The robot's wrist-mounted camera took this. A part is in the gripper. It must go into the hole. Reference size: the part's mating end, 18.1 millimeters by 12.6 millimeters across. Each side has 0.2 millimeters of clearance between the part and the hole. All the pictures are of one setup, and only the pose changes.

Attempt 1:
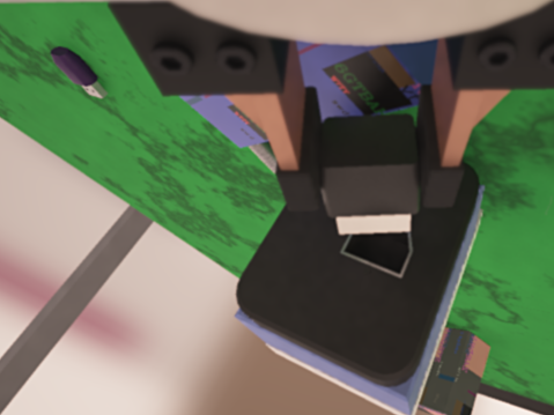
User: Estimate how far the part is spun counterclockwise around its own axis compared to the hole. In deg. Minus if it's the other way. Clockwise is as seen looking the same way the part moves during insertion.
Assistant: +26

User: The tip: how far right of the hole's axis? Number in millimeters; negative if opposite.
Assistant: 0

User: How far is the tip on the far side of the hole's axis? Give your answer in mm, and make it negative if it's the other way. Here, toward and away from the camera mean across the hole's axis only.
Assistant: 0

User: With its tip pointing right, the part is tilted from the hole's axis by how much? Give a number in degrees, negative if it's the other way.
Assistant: -3
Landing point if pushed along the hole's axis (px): (380, 243)

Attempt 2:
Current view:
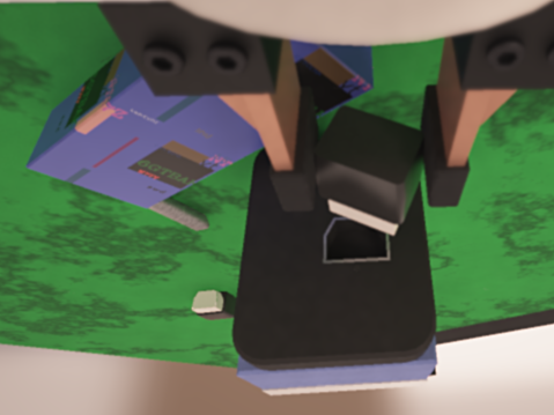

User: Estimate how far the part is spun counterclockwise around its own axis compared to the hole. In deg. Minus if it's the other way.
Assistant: -25

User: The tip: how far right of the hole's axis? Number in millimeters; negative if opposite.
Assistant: +5

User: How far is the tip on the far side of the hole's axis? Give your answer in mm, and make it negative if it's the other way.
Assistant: +1

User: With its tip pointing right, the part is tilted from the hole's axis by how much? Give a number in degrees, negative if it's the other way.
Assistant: 0
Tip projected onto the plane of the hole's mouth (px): (371, 235)

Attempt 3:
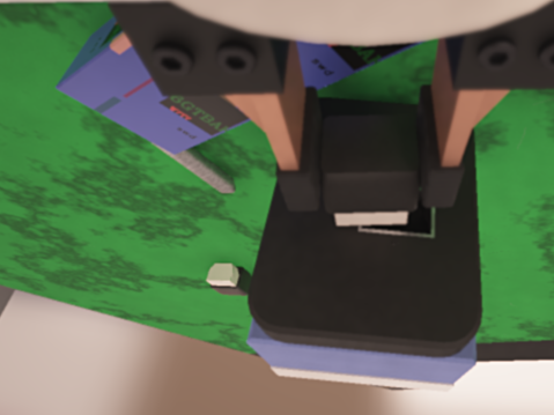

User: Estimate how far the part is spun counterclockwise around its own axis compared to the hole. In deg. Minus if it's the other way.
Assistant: +7

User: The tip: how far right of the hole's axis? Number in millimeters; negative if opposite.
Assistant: -7

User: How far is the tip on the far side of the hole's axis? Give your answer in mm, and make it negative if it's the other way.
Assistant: +1

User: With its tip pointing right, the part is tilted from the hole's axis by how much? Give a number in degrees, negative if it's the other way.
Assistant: +1
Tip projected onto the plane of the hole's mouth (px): (371, 205)

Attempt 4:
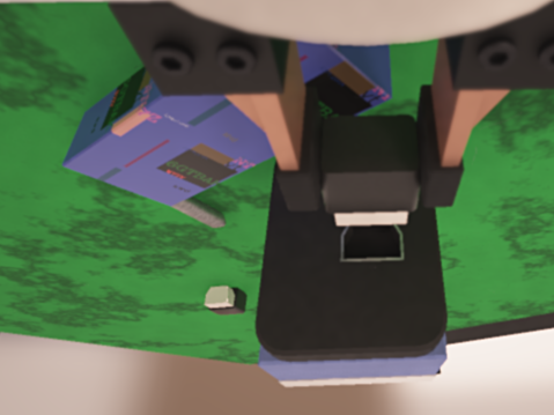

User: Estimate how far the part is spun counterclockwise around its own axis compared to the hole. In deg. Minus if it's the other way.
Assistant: 0

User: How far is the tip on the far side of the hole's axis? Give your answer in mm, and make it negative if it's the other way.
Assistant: -2

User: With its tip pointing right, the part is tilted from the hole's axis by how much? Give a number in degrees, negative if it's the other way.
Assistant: 0
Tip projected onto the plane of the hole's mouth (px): (372, 243)
